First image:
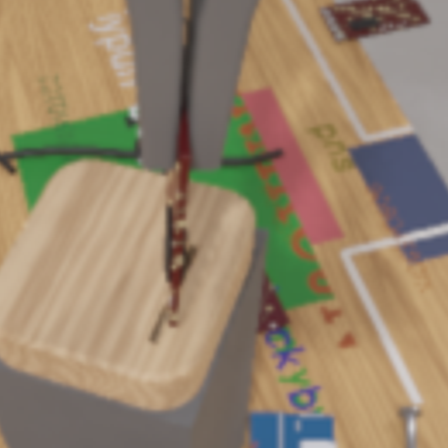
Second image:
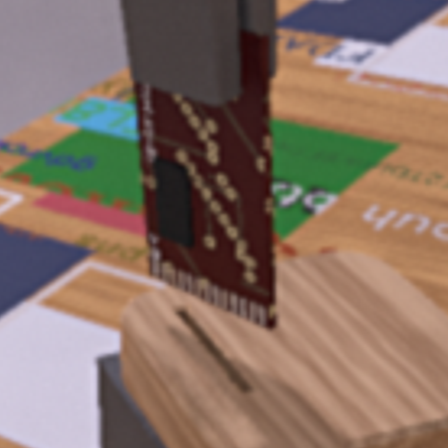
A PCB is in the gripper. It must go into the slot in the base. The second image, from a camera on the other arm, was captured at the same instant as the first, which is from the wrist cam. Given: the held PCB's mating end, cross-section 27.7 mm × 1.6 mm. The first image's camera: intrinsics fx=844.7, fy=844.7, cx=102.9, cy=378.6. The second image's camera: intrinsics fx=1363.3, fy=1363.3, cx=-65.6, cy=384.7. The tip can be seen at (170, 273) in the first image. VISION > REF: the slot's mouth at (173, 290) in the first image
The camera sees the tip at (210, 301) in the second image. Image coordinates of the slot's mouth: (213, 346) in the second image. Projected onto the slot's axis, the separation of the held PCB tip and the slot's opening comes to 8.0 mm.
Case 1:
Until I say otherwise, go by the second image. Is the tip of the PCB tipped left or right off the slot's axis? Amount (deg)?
Right, 3°
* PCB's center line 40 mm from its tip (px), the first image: (179, 133)
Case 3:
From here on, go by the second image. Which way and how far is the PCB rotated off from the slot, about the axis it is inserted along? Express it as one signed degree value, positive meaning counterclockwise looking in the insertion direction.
+22°
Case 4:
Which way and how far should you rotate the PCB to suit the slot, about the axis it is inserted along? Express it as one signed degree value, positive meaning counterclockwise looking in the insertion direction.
-22°
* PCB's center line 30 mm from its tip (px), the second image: (201, 136)
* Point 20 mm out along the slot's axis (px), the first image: (172, 230)
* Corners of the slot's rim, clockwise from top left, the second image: (175, 308), (186, 306), (255, 387), (243, 390)
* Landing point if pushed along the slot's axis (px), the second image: (210, 341)
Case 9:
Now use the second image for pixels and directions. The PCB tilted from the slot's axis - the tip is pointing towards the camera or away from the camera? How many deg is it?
Away, 1°
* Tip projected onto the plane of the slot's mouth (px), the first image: (171, 296)
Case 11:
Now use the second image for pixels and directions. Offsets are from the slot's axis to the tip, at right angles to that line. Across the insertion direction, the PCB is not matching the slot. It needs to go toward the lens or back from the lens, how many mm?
Toward the lens, 1.5 mm.
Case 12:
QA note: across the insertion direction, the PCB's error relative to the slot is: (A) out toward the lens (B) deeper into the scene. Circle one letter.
B
